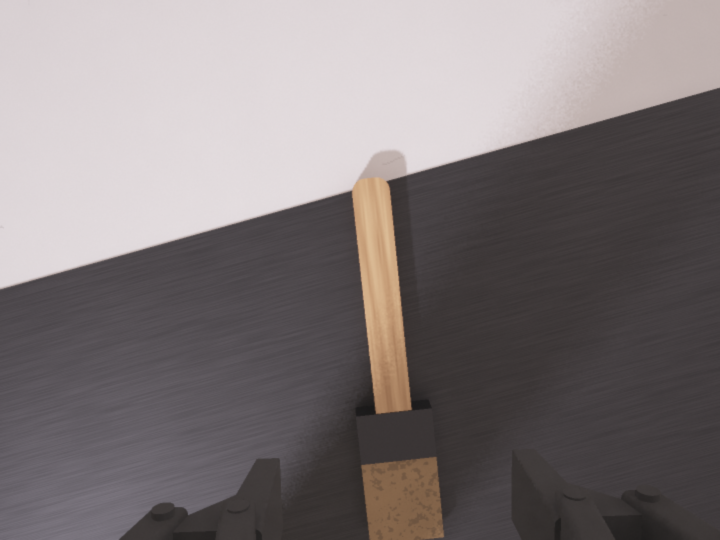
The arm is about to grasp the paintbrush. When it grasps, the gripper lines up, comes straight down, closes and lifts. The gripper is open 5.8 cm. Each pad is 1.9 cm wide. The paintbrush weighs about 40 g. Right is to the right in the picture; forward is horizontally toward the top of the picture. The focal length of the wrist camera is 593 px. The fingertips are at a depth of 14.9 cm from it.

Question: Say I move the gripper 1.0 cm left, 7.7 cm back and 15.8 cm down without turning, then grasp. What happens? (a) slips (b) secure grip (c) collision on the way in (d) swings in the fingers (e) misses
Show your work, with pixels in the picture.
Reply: Open fingertips: [298, 479] and [407, 475]
Their height above the table: 0.1 cm
Way in: a finger hits the paintbrush at [420, 468].
Answer: c
